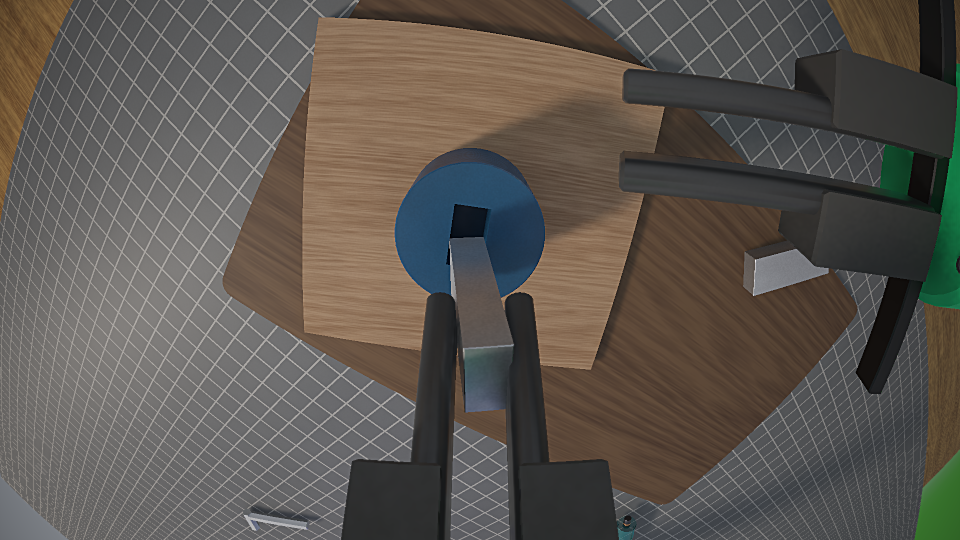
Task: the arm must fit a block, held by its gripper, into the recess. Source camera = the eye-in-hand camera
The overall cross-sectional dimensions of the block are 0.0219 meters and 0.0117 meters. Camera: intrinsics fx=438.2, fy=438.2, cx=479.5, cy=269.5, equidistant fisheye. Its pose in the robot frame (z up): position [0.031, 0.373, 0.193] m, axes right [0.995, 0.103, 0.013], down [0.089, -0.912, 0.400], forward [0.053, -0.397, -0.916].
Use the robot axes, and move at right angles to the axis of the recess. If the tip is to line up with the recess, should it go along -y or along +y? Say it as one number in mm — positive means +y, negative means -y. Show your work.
Move right ≈ 0.2 mm, along [1.00, 0.06, 0.00]
Move farther from the camera ≈ -7.8 mm, along [0.06, -1.00, 0.00]
y: 0.2 × 0.06 + -7.8 × -1.0 = 7.8 mm
So: 7.8

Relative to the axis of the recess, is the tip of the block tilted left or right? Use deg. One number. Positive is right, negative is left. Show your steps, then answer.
Tip at (466, 265)
50 mm back along its center line: (483, 358)
If it were straight, that would be at (464, 343)
The difference has a component of 20.5 px right
At about 3.92 px/mm, that's 20.5 / 3.92 = 5.2 mm
Its tail end leans asin(5.2 / 50) = 6° that way, so its tip points left
So: -6

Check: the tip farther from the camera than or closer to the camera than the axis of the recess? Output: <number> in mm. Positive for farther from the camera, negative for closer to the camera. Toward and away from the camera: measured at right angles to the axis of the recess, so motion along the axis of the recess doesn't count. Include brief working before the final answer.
Tip at (466, 265), recess at (468, 237)
Gap along the axis ≈ 7.6 mm
Pushed straight in, it lands at (467, 257)
Its miss has a component of 19.9 px farther from the camera
Scale that way ≈ 2.55 px/mm
Offset = 19.9 / 2.55 = 7.8 mm
So: 7.8

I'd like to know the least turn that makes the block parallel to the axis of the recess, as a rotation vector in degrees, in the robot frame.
[-5, -6, 0]

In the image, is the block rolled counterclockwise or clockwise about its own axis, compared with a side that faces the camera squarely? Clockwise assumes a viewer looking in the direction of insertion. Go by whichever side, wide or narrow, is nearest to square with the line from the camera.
clockwise

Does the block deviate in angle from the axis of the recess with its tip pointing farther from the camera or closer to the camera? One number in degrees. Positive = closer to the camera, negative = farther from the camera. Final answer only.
6

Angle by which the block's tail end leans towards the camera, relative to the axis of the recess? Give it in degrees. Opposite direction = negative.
-6

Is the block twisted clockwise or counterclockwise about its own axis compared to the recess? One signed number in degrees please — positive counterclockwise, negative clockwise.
9

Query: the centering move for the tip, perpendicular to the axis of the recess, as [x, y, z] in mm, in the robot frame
[-0.3, 7.8, 0.0]
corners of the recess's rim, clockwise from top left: (454, 203), (491, 209), (481, 269), (445, 264)
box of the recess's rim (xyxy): [445, 203, 491, 269]
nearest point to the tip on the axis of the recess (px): (468, 244)
